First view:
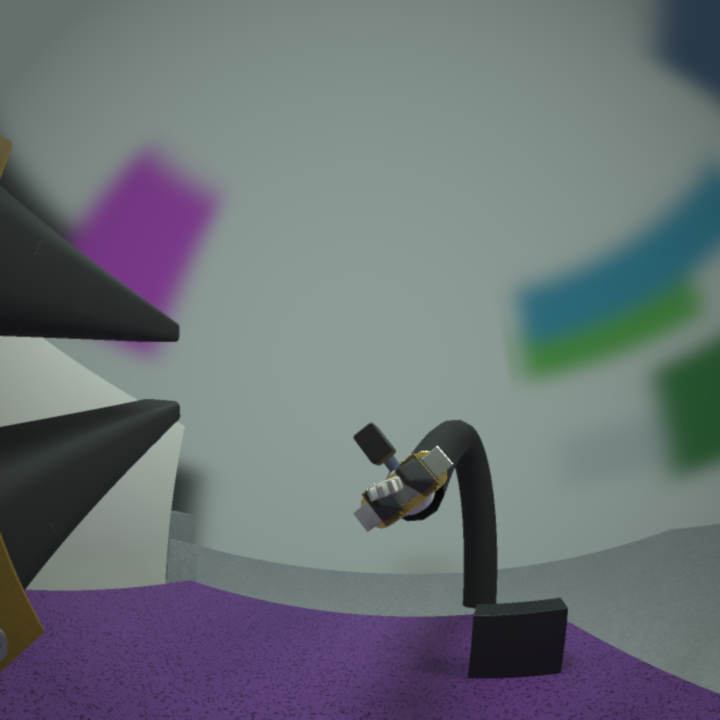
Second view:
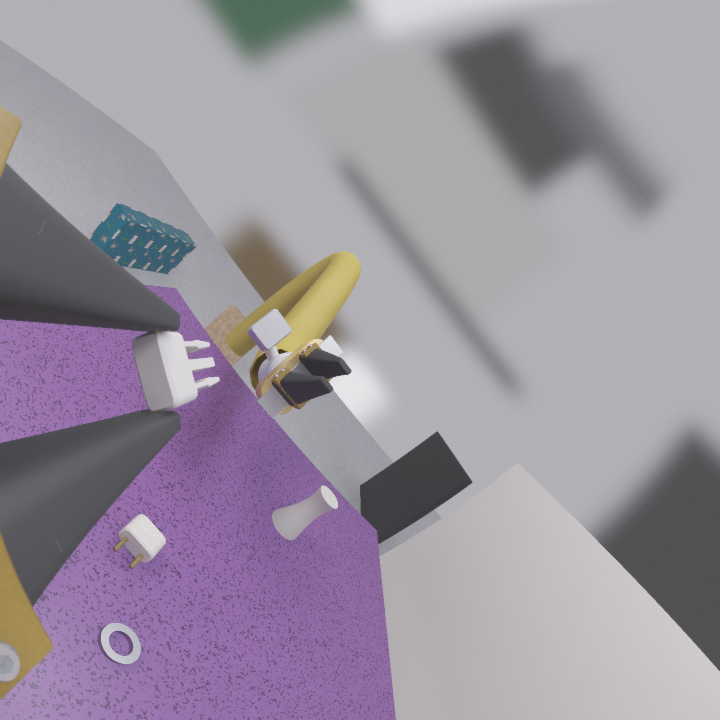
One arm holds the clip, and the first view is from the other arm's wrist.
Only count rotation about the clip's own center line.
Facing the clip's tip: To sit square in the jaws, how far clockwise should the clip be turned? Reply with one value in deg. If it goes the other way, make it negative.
-17
